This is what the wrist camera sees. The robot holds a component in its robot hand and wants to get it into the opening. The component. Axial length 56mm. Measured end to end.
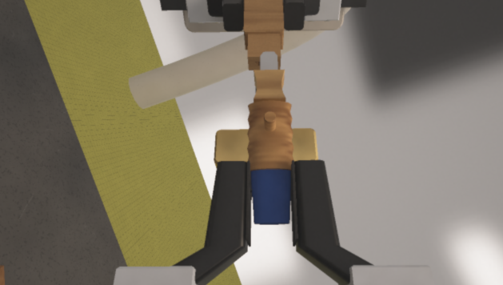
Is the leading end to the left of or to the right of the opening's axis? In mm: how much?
1.6 mm right
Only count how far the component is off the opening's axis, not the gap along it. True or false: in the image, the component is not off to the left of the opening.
True
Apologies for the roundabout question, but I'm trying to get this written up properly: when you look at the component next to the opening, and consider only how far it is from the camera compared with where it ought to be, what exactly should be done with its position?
Move it farther from the camera
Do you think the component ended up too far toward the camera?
Yes
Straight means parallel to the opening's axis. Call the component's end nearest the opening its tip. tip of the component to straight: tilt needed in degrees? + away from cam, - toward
+2°
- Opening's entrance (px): [264, 63]
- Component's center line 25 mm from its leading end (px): [269, 118]
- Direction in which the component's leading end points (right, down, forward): [-0.01, -0.90, 0.43]
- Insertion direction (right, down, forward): [-0.01, -0.88, 0.47]
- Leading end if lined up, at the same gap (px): [264, 74]
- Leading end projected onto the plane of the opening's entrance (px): [268, 41]
